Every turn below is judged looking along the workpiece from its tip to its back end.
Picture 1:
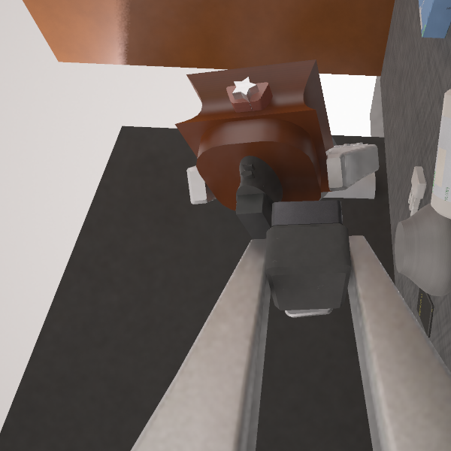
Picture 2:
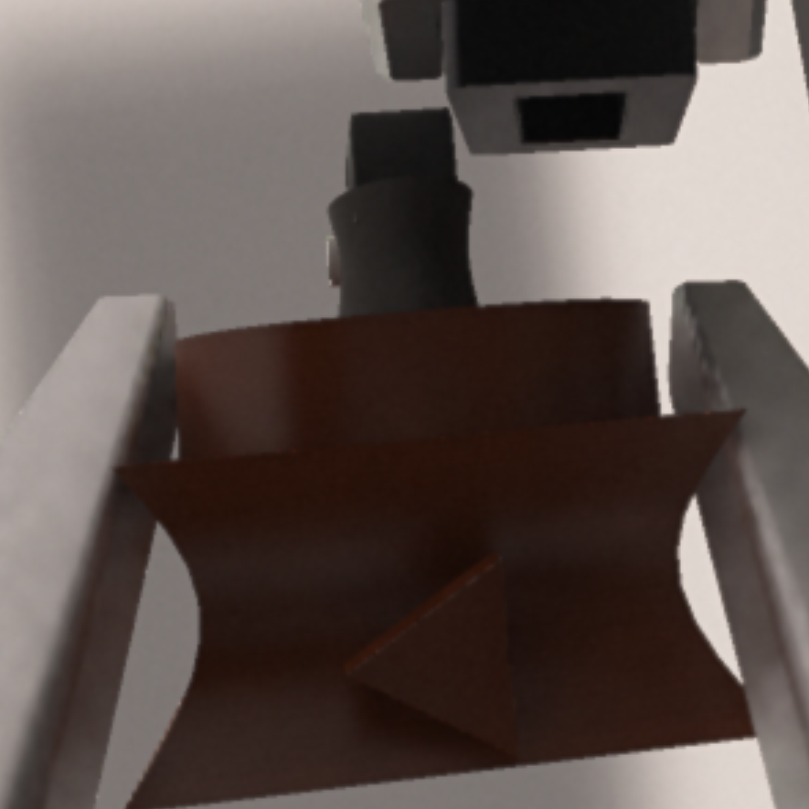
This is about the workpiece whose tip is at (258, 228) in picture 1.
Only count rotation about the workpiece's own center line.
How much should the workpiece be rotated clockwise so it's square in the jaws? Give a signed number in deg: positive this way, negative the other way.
4

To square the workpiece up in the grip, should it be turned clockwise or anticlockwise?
Clockwise
